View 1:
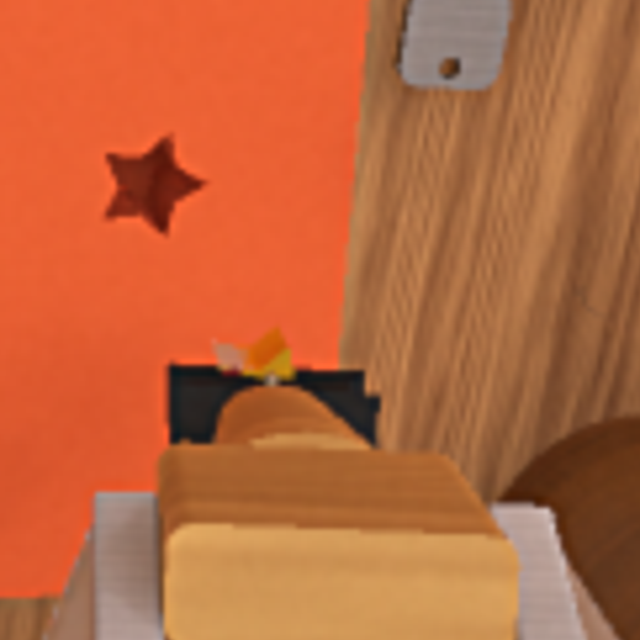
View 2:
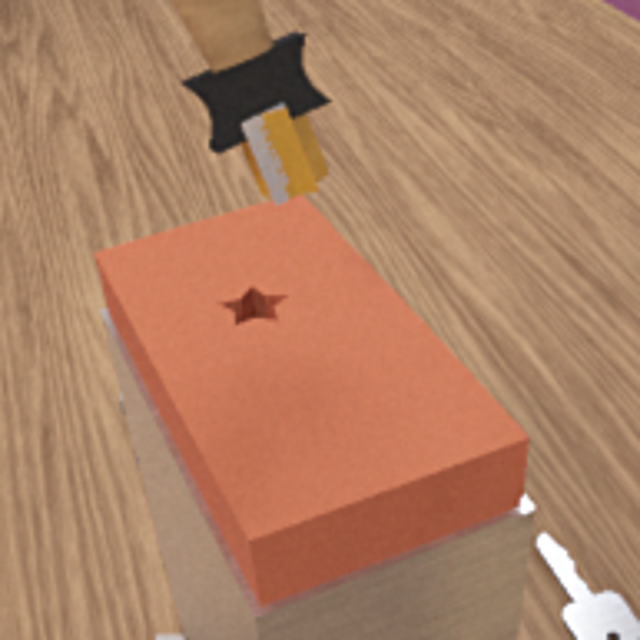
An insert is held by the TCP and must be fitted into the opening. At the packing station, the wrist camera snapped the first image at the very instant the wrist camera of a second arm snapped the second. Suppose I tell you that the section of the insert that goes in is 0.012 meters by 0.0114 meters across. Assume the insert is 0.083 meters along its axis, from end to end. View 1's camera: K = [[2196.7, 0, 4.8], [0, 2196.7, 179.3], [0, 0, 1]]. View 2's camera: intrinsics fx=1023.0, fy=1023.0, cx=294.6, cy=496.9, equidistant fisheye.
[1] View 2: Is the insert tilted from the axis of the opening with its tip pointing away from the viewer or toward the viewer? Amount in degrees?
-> 10° toward
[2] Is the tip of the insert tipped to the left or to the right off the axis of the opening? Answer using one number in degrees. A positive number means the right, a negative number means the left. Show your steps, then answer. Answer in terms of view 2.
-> Tip at (296, 189)
30 mm back along its center line: (227, 23)
If it were straight, that would be at (280, 18)
The difference has a component of 52.4 px to the left
At about 6.58 px/mm, that's 52.4 / 6.58 = 8.0 mm
Its back end leans asin(8.0 / 30) = 15° that way, so its tip points to the right
=> 15
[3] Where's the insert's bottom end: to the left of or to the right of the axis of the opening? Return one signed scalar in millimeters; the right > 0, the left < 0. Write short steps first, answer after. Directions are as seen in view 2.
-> Tip at (296, 189), opening at (253, 306)
Gap along the axis ≈ 28.6 mm
Pushed straight in, it lands at (310, 328)
Its miss has a component of 53.2 px to the right
Scale that way ≈ 5.43 px/mm
Offset = 53.2 / 5.43 = 9.8 mm
=> 9.8
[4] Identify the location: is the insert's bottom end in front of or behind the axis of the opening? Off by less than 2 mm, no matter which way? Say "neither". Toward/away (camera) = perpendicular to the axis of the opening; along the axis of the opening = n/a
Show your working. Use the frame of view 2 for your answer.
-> View 2: tip at (296, 189), opening at (253, 306)
View 1: tip at (257, 376), opening at (150, 185)
Let g be the gap along the axis, d the offset away from view 2's camera, and s the offset to the right in view 2
s ≈ 9.8 mm
In view 2 it looks 18.3 mm out along the axis: 0.83 g + 0.56 d - 0.02 s = 18.3
In view 1 it looks 23.9 mm out along the axis: 0.4 g - 0.57 d + 0.72 s = 23.9
Solving: g = 28.7 mm, d = -9.4 mm
=> in front
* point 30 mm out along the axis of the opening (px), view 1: (210, 281)
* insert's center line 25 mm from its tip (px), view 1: (275, 424)
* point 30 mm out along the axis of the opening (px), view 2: (235, 164)
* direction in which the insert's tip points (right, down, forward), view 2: [0.36, 0.75, 0.55]
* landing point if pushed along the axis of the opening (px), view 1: (195, 277)
